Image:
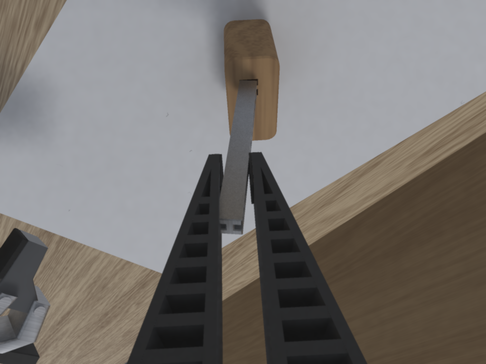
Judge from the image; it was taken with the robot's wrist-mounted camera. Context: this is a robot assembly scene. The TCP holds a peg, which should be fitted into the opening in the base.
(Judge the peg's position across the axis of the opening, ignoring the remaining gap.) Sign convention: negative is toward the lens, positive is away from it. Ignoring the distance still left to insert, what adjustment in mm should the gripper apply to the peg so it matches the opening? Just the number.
1.1
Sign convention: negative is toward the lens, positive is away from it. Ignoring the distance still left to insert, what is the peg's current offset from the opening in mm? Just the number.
-1.1
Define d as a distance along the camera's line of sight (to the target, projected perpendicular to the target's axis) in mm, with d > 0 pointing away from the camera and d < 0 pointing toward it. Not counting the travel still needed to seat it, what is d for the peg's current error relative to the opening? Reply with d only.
-1.1
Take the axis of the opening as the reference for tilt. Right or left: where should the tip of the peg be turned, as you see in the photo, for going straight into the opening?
left
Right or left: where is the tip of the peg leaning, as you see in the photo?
right
